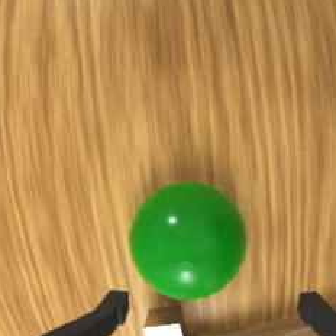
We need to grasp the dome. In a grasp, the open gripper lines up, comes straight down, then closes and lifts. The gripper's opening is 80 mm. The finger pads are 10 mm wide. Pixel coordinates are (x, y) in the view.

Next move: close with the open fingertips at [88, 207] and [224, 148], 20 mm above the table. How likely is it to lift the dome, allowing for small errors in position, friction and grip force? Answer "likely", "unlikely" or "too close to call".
unlikely
